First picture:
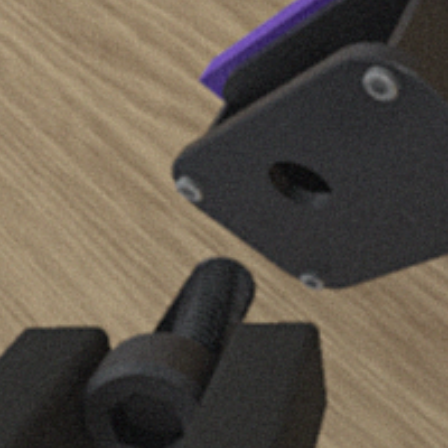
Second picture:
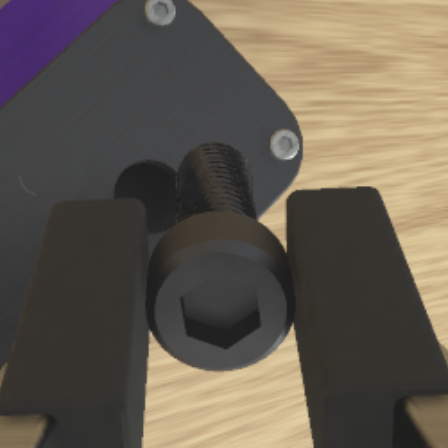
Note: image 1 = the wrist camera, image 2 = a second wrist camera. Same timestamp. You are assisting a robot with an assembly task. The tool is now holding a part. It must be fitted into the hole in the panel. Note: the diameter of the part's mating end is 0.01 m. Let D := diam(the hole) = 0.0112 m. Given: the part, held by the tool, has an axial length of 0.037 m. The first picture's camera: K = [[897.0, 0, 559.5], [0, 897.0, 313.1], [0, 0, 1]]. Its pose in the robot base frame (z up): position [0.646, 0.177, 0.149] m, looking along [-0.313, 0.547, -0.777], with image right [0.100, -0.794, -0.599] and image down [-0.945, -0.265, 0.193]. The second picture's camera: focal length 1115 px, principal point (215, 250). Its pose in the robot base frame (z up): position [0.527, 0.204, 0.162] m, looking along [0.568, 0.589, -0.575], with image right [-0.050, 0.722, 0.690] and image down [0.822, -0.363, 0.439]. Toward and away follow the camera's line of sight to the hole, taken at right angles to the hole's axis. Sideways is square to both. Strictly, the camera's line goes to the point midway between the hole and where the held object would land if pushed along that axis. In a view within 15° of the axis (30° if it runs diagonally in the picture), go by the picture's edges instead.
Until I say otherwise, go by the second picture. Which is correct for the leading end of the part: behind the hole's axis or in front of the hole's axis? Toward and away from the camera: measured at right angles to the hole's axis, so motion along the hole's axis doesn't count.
behind
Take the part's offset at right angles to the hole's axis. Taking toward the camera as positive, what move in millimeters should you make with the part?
2.9 mm
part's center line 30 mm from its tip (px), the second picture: (219, 279)
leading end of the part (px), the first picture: (224, 284)
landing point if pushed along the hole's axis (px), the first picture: (281, 179)
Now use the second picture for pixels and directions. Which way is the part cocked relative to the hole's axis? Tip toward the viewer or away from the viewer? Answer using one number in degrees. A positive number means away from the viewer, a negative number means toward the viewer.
29.4
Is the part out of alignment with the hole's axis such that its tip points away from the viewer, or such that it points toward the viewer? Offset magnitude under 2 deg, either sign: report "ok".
away
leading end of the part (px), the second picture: (214, 175)
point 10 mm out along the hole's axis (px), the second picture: (167, 187)
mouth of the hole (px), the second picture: (150, 196)
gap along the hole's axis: 21.6 mm
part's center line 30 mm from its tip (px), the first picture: (165, 390)
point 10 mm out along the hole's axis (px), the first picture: (276, 231)
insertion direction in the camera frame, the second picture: [-0.29, 0.09, 0.95]
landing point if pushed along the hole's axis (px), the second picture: (172, 197)
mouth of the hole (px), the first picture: (300, 185)
